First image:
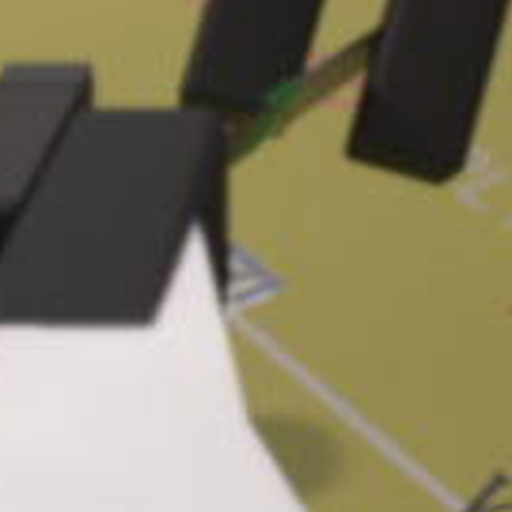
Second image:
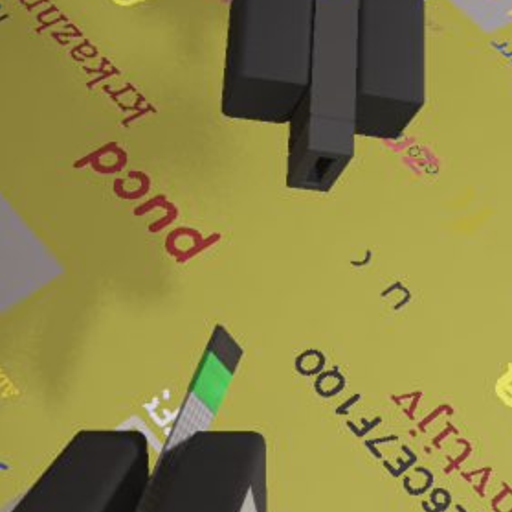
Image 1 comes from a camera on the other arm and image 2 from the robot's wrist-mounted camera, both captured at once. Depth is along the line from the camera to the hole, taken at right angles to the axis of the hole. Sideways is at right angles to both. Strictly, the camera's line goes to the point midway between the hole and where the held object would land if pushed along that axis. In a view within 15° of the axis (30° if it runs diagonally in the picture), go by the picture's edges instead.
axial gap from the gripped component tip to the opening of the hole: 23.0 mm

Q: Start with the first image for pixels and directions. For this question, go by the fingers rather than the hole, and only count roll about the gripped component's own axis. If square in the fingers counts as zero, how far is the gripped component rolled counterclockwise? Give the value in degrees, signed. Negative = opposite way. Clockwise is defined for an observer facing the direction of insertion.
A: 16
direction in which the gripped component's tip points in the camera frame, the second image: [0.35, -0.91, 0.24]
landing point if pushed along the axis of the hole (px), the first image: [192, 252]
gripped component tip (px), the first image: [222, 149]

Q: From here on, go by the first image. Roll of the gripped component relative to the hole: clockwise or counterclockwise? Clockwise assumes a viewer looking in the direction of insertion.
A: counterclockwise
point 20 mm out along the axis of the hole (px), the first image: [96, 68]
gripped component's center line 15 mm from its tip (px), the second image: [187, 435]
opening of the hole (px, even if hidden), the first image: [54, 149]
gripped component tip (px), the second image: [230, 338]

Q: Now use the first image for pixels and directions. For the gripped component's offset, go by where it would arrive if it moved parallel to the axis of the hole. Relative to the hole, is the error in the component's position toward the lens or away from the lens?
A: Away from the lens
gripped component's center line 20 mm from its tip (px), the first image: [319, 83]
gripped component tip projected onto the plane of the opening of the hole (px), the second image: [238, 185]
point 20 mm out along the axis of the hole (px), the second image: [314, 307]

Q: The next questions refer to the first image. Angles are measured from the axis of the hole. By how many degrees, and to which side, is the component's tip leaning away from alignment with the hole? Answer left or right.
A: 19 degrees, left

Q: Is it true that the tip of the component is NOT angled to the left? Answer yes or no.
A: no
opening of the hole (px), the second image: [318, 171]

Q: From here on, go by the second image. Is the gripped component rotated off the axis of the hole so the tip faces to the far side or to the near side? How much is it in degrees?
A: far side, 4°
